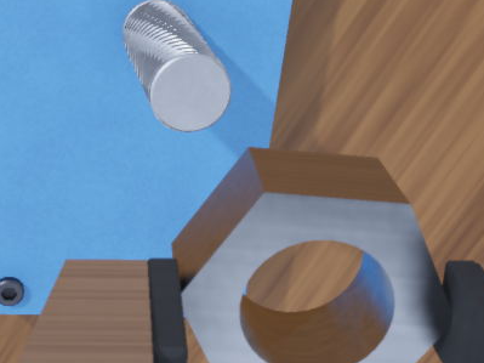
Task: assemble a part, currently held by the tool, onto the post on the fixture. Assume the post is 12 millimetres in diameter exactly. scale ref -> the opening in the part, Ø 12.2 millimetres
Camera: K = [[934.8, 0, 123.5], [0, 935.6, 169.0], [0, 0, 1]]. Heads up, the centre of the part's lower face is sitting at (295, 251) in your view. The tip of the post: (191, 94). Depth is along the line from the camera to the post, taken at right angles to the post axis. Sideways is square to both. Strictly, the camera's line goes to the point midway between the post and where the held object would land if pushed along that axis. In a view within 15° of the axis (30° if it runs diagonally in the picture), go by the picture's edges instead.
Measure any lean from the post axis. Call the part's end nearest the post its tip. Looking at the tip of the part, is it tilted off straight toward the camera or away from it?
Away
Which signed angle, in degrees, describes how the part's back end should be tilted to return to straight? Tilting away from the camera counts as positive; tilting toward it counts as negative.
+4.7°
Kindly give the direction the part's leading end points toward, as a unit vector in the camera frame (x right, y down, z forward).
[0.00, -0.37, 0.93]
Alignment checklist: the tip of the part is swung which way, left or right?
right
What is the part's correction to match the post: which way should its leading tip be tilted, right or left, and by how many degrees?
Left, 4.9 degrees
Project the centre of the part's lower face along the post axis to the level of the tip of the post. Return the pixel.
(192, 79)
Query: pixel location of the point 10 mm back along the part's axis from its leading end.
(316, 308)
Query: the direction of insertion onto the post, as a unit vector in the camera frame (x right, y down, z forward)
[-0.11, -0.39, 0.91]
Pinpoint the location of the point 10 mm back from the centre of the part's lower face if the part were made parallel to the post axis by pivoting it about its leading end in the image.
(330, 311)
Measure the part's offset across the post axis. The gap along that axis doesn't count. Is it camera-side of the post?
Yes.
